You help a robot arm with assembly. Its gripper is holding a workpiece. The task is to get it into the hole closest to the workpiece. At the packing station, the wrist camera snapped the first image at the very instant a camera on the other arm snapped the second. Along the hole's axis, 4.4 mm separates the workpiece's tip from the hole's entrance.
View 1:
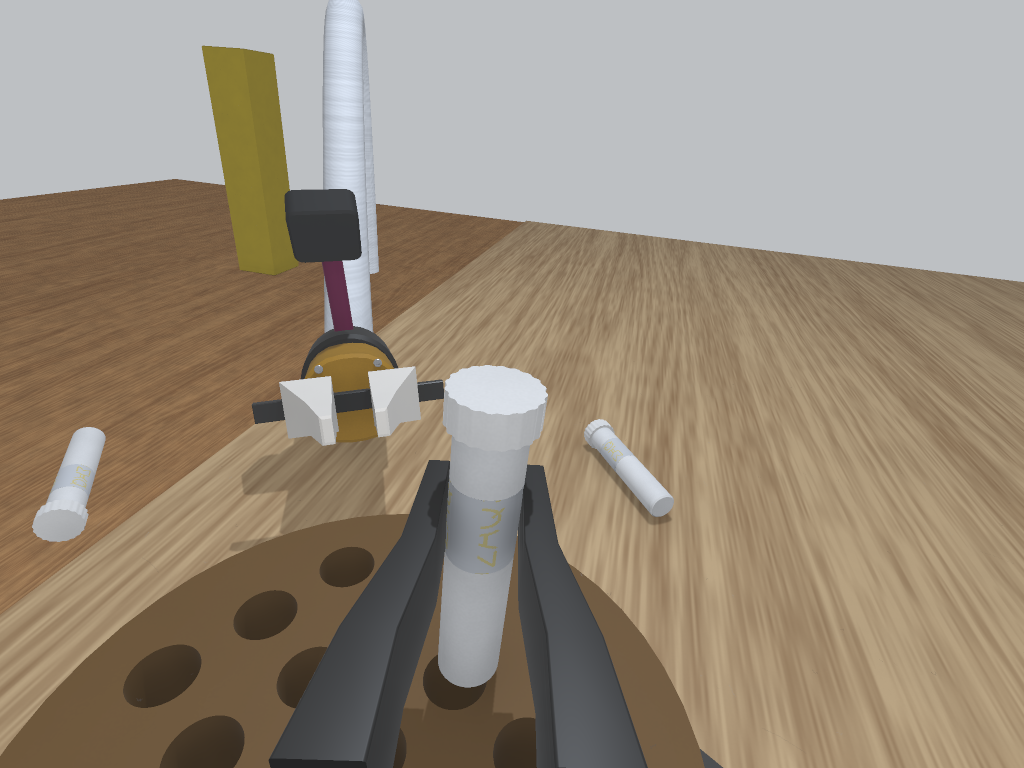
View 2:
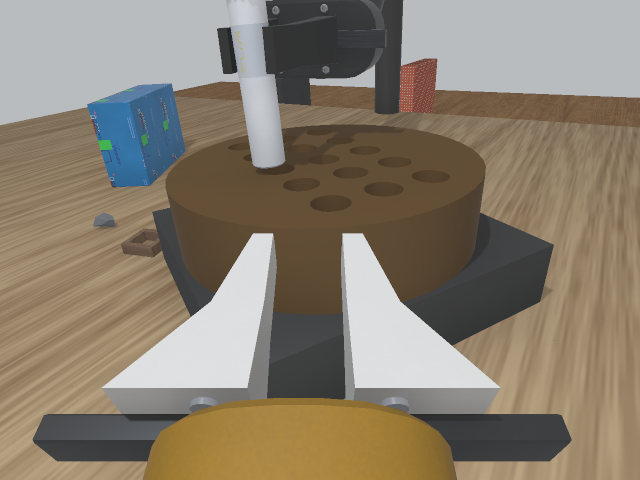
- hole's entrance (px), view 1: (455, 677)
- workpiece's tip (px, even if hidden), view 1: (468, 659)
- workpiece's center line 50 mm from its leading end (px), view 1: (480, 546)
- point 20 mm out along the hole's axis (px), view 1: (456, 637)
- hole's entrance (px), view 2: (278, 169)
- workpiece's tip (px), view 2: (269, 163)
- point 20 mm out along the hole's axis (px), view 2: (274, 136)
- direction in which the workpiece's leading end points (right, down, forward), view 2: [0.08, 0.88, 0.46]
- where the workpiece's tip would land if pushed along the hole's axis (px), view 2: (270, 170)
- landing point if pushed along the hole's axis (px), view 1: (467, 668)
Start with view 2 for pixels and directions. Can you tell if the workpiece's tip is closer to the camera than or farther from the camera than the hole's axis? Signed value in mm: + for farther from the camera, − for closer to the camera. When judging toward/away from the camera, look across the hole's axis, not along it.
-1.5
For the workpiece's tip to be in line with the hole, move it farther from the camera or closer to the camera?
farther
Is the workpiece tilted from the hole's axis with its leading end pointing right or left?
right
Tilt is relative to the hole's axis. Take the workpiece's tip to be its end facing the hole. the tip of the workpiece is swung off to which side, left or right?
right
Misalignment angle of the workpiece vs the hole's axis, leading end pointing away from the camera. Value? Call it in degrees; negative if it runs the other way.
-0.8
